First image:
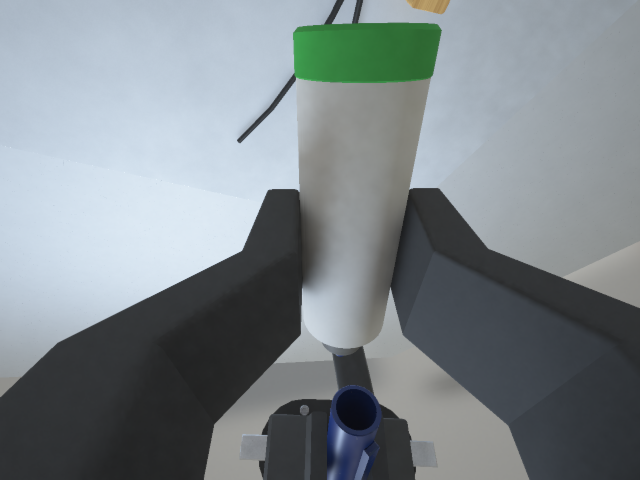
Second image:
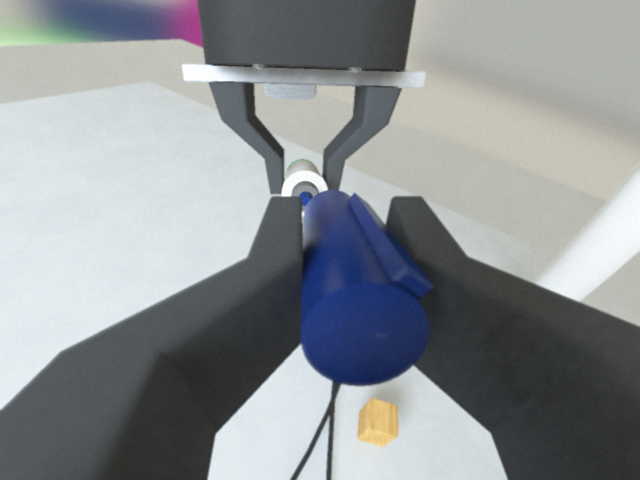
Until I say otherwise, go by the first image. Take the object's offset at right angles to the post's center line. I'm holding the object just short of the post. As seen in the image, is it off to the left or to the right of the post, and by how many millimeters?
To the right, 7 mm

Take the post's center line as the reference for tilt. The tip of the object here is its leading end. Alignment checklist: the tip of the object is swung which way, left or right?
right

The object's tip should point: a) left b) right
a

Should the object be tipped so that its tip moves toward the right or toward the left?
Its tip should move toward the left.
